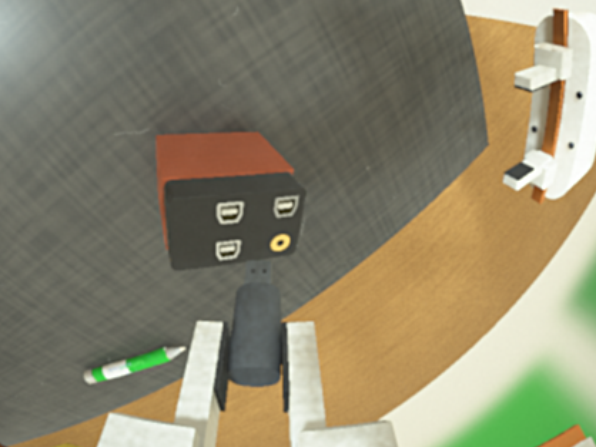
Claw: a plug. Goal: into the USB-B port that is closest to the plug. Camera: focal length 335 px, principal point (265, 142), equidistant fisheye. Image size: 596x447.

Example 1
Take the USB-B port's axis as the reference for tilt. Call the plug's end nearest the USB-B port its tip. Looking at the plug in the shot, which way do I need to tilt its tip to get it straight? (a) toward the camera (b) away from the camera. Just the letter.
a
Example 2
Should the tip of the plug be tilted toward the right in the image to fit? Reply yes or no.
no
